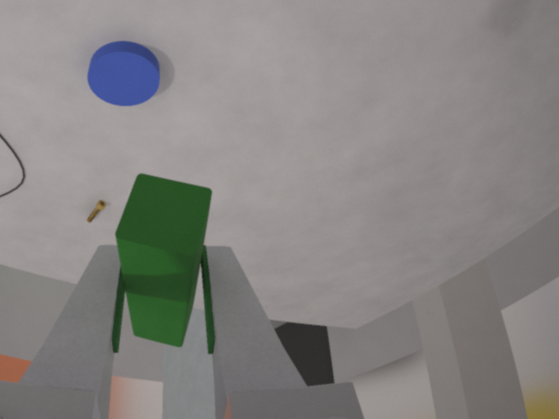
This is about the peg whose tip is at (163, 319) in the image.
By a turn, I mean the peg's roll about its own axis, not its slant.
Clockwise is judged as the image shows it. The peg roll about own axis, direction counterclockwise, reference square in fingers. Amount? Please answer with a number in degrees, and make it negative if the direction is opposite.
-14

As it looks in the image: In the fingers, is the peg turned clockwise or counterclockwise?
clockwise

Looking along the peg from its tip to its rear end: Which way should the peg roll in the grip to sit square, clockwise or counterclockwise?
clockwise
